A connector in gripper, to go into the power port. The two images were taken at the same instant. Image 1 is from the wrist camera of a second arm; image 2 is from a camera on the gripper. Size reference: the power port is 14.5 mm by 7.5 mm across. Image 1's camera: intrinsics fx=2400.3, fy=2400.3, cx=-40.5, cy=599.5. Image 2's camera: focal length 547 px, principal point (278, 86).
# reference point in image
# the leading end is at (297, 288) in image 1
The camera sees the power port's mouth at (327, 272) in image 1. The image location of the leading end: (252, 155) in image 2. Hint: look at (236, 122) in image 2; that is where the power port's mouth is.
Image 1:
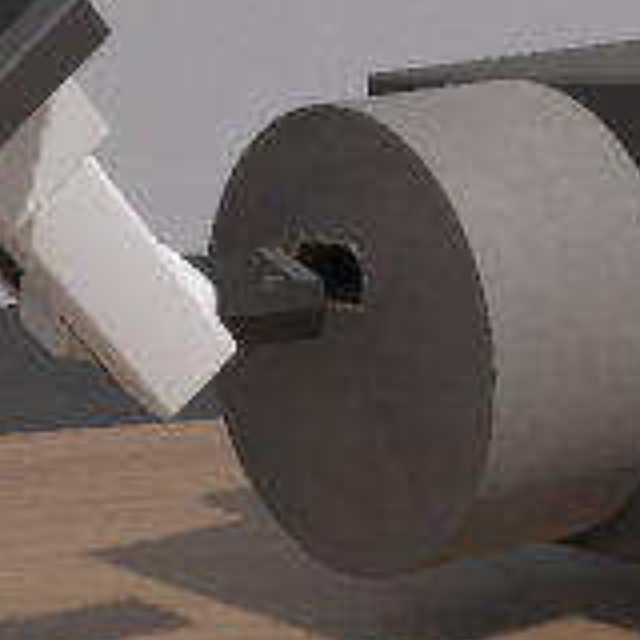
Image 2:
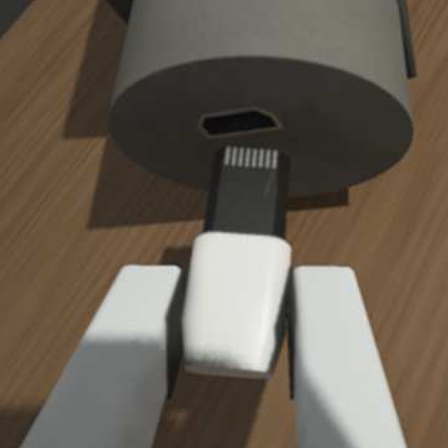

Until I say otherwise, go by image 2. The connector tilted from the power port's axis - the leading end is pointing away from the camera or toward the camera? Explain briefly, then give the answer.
Leading end at (252, 155)
30 mm back along its center line: (233, 328)
If it were straight, that would be at (243, 331)
The difference has a component of 1.6 px toward the camera
At about 1.05 px/mm, that's 1.6 / 1.05 = 1.5 mm
Its tail end leans asin(1.5 / 30) = 3° that way, so its leading end points away from the camera
=> Away
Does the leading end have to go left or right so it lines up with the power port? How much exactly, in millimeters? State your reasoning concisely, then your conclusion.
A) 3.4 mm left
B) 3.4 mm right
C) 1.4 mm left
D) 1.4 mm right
Leading end at (252, 155), power port at (236, 122)
Gap along the axis ≈ 7.1 mm
Pushed straight in, it lands at (254, 122)
Its miss has a component of 17.7 px right
Scale that way ≈ 5.19 px/mm
Offset = 17.7 / 5.19 = 3.4 mm
=> A
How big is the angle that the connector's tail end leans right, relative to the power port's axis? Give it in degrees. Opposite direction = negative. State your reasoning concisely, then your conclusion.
Leading end at (252, 155)
30 mm back along its center line: (233, 328)
If it were straight, that would be at (243, 331)
The difference has a component of 9.7 px left
At about 6.46 px/mm, that's 9.7 / 6.46 = 1.5 mm
Its tail end leans asin(1.5 / 30) = 3° that way, so its leading end points right
=> -3
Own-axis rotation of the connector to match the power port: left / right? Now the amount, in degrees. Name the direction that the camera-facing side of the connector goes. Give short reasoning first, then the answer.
Across its leading end, its midline runs from (215, 153) to (290, 158)
Matched to the power port, that would run from (218, 159) to (288, 152)
So it's rolled about 20° right
=> 20 deg left
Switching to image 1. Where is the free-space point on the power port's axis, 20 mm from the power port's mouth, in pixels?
(196, 295)
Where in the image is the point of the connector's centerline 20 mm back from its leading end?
(160, 301)
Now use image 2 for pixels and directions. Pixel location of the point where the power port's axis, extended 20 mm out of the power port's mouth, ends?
(229, 224)
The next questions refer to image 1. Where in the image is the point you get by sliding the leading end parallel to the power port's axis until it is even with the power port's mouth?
(343, 280)
